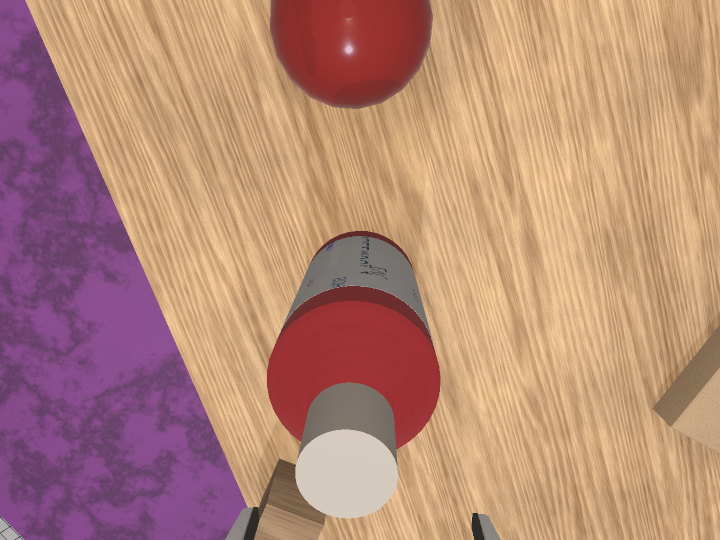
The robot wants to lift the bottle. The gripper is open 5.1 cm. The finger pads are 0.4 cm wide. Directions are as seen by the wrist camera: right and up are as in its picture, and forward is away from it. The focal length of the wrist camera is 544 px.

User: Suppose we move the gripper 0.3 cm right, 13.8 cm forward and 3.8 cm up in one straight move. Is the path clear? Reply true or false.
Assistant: false

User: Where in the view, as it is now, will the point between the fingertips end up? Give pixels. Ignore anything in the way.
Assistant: [369, 312]

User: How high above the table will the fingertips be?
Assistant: 5.2 cm

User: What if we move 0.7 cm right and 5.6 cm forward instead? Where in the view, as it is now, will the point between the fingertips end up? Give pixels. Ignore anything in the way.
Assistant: [383, 443]

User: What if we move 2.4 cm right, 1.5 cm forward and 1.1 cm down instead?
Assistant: [454, 530]
